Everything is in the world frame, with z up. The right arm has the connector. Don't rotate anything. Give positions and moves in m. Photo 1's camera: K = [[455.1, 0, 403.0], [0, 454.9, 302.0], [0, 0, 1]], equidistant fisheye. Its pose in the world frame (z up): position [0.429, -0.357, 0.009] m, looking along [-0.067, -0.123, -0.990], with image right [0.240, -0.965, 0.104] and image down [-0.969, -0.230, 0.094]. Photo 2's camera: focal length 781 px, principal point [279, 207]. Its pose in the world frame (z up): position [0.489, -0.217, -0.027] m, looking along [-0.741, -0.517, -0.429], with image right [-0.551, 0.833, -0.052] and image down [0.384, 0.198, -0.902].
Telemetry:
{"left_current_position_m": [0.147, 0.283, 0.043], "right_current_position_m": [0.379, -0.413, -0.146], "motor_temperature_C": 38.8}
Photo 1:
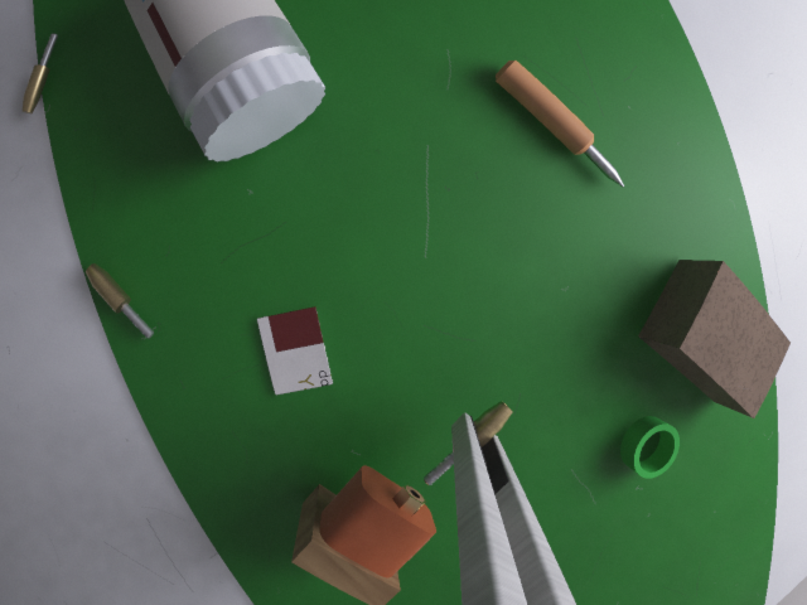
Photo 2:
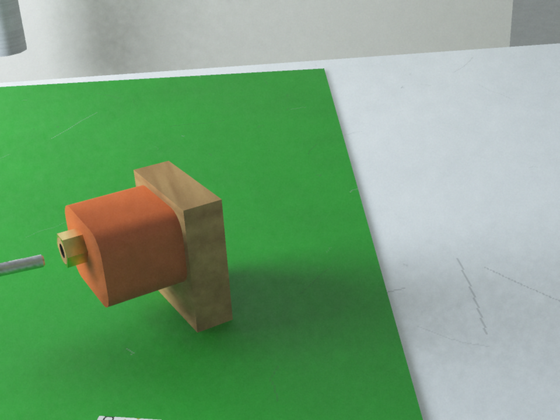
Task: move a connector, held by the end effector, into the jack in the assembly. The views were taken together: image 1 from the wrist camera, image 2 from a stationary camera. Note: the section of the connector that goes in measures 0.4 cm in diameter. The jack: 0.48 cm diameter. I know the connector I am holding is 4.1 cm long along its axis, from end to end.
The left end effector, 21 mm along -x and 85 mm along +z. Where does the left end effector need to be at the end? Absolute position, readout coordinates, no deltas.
[0.126, 0.283, 0.128]
